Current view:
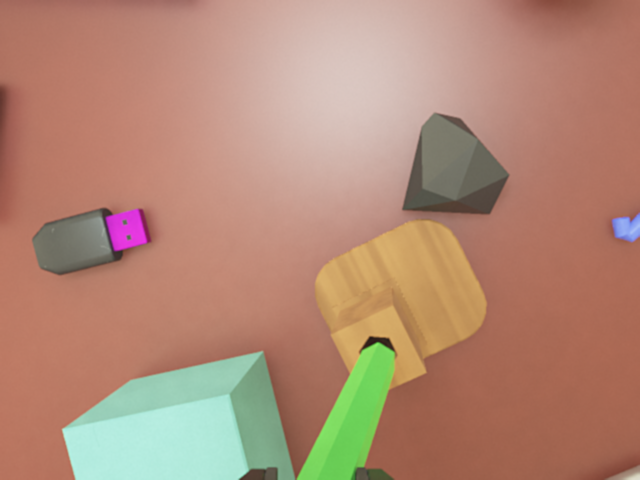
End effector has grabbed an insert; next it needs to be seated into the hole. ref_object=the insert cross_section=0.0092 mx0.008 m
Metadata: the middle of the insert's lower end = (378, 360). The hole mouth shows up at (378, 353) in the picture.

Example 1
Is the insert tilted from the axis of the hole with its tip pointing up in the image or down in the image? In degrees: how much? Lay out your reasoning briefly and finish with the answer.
Tip at (378, 360)
50 mm back along its center line: (338, 458)
If it were straight, that would be at (375, 440)
The difference has a component of 21.3 px down in the image
At about 5.77 px/mm, that's 21.3 / 5.77 = 3.7 mm
Its tail end leans asin(3.7 / 50) = 4° that way, so its tip points up in the image
Answer: Up, 4°

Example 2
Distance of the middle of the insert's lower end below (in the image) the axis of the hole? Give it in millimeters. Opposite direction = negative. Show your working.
Tip at (378, 360), hole at (378, 353)
Gap along the axis ≈ 12.1 mm
Pushed straight in, it lands at (378, 348)
Its miss has a component of 5.2 px up in the image
Scale that way ≈ 3.66 px/mm
Offset = 5.2 / 3.66 = 1.4 mm
Answer: -1.4
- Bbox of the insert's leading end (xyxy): [362, 343, 394, 377]
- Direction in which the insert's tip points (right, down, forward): [0.24, -0.14, 0.96]
